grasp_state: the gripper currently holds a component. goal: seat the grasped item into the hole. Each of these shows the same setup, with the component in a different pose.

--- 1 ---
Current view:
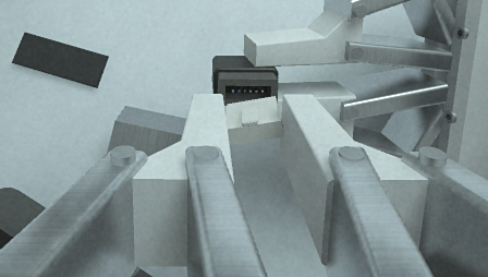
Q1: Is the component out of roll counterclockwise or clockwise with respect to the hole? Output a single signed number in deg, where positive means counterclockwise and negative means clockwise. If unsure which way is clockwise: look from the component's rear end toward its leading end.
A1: 14
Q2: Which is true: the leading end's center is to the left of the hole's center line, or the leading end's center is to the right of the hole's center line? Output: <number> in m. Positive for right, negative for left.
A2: 0.000
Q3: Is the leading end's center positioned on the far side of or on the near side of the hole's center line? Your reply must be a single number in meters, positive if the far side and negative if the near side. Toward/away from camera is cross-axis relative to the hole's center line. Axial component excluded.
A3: 0.000
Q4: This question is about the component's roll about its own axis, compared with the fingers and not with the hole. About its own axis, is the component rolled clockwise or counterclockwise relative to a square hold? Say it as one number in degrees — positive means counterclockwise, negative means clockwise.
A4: 14
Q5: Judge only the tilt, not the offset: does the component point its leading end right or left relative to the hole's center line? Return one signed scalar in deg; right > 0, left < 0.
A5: 8
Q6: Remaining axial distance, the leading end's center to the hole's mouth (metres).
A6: 0.011 m

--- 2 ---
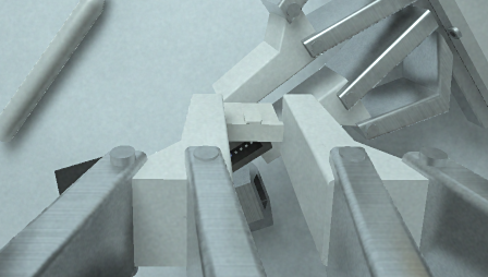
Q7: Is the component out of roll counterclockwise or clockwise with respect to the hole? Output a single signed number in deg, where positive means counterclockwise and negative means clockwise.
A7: -36
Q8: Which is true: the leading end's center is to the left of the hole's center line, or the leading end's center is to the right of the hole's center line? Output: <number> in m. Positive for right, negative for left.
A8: 0.006
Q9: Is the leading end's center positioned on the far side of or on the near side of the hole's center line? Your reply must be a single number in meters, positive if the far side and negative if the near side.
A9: -0.015
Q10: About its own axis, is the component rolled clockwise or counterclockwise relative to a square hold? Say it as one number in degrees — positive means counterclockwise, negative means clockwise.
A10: -1
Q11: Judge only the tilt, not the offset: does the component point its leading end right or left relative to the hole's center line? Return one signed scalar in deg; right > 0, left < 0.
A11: 1
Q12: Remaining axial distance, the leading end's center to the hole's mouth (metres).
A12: 0.000 m

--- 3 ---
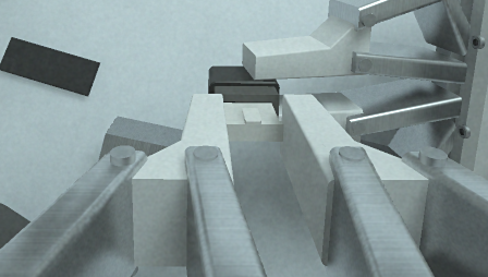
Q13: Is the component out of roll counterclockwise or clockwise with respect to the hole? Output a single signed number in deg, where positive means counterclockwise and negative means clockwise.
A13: 0
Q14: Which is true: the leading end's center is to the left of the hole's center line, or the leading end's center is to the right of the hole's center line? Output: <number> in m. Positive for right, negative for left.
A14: 0.000
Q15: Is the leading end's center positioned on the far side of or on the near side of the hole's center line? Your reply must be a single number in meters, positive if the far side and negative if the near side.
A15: 0.000
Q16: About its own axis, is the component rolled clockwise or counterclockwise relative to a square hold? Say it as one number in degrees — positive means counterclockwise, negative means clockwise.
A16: 0
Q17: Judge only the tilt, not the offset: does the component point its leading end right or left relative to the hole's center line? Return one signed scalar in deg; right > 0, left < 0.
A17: 0
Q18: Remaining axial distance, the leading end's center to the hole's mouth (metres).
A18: 0.000 m
